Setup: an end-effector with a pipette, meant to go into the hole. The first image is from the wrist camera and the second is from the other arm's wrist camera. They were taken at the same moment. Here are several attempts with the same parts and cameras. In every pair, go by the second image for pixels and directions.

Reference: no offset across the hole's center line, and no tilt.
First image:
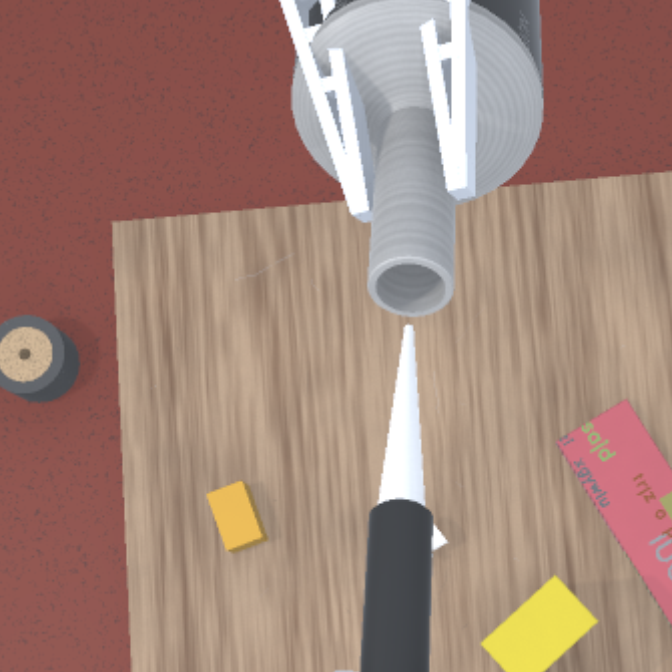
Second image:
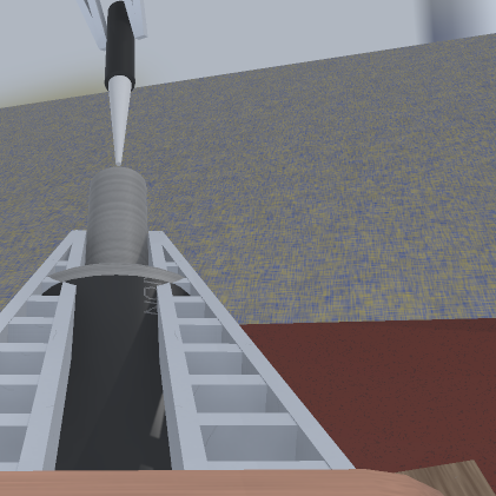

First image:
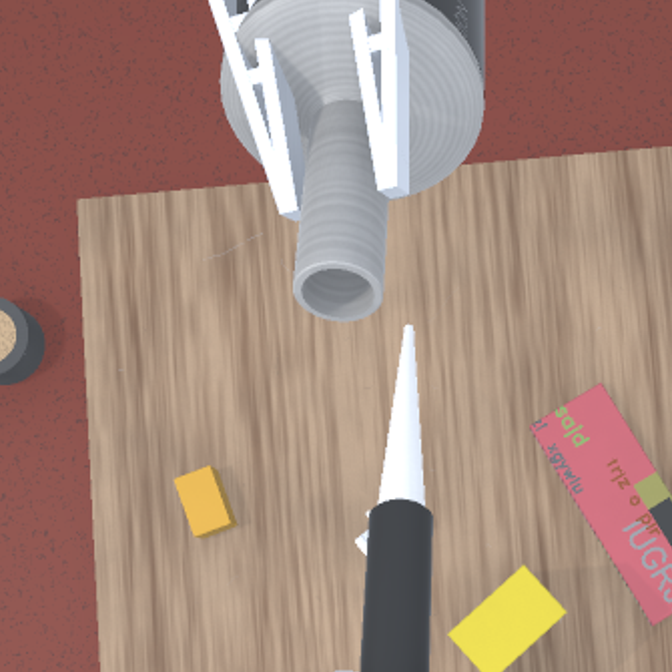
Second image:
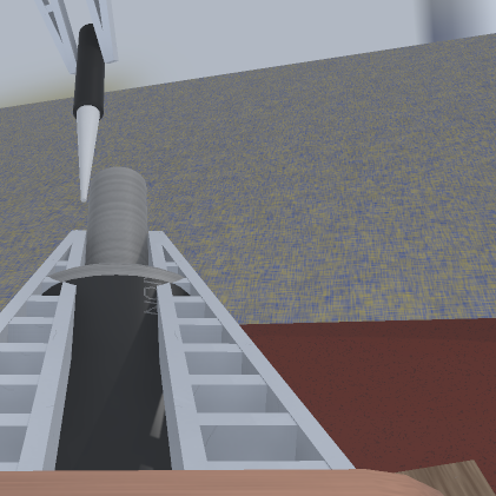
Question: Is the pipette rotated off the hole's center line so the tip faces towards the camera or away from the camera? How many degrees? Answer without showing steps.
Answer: away, 2°

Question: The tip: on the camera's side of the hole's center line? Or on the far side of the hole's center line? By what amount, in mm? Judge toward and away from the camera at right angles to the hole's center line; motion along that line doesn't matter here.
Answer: far side, 11 mm

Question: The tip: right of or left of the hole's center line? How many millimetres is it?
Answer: left, 11 mm
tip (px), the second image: x=83, y=200
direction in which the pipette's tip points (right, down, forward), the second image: [0.03, 0.69, -0.72]

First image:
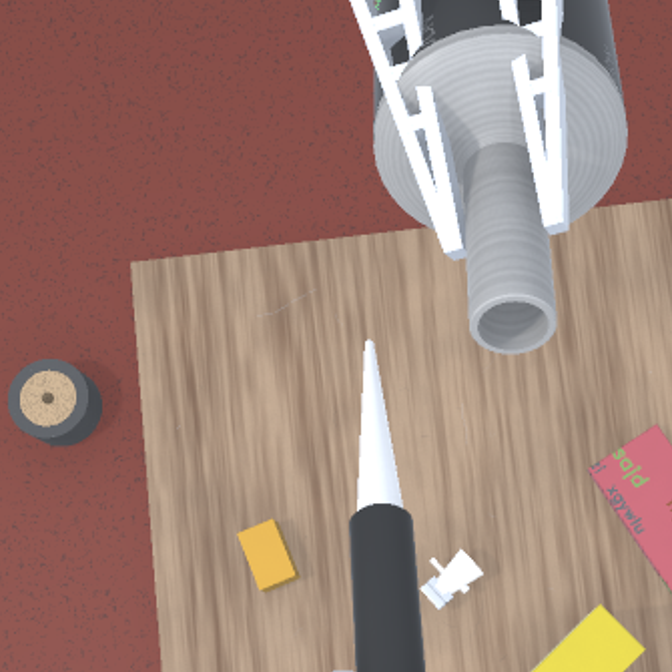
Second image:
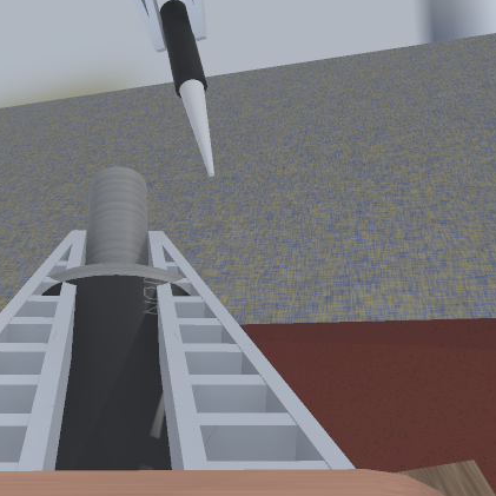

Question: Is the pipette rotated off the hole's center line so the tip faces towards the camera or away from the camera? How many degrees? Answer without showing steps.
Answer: away, 1°

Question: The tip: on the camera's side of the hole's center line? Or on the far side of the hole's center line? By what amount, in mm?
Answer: camera's side, 3 mm

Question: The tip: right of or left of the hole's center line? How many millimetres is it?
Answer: right, 30 mm
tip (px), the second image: x=211, y=174
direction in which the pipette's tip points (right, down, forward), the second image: [0.09, 0.68, -0.72]

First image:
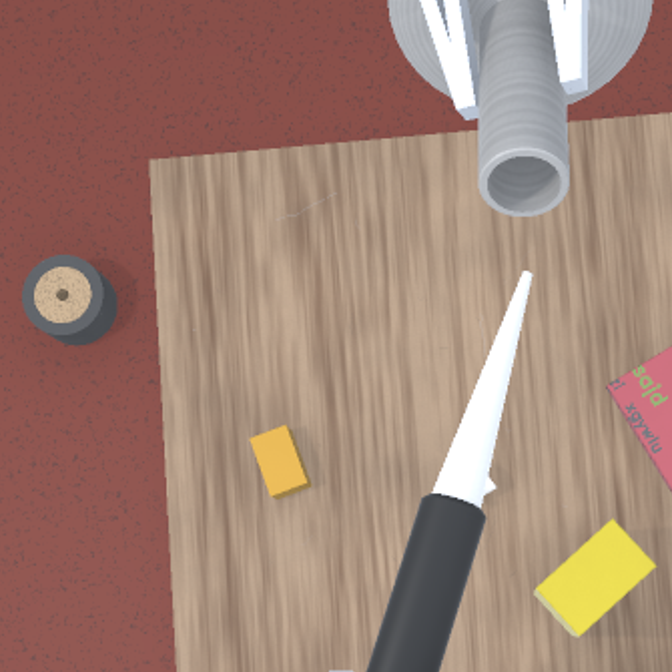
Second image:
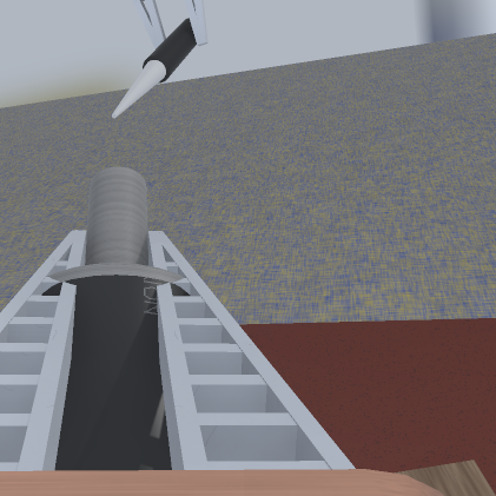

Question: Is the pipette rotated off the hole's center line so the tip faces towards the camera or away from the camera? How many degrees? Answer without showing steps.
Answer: towards, 12°

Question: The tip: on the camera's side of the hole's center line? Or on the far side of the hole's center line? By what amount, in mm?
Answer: camera's side, 6 mm

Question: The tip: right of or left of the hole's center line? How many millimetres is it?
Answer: left, 2 mm
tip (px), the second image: x=114, y=115
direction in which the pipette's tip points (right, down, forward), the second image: [-0.33, 0.46, -0.82]

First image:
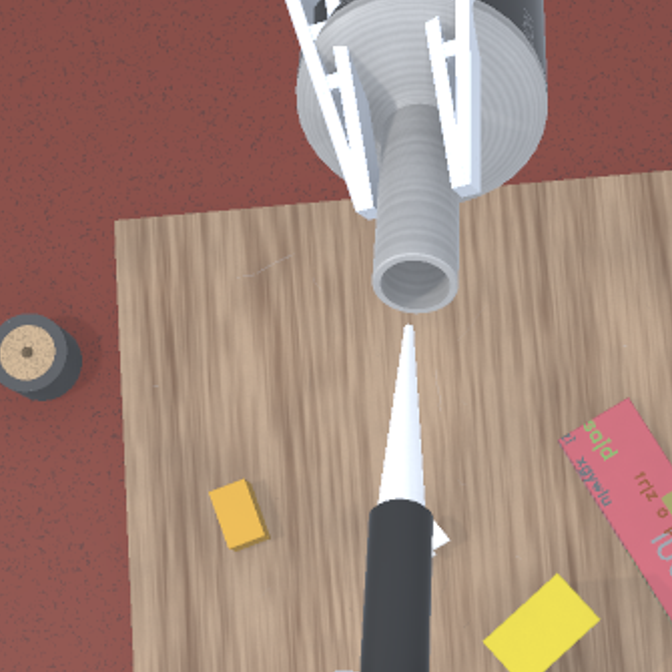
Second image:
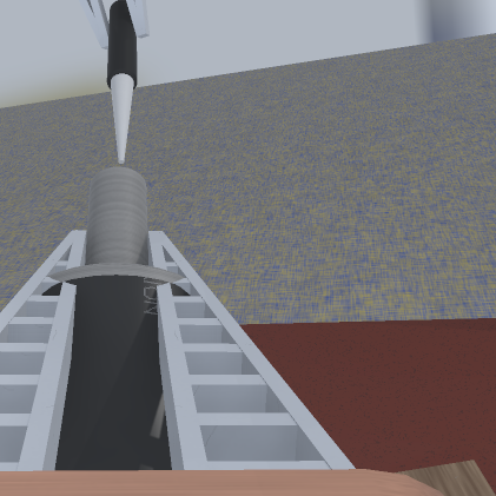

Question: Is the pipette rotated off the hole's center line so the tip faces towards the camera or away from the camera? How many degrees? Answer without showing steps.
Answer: 0°

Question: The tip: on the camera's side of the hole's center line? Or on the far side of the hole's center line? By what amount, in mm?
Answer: 0 mm

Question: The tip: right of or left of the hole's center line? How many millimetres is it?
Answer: right, 1 mm
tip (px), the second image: x=121, y=161
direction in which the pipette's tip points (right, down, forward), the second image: [0.02, 0.67, -0.74]
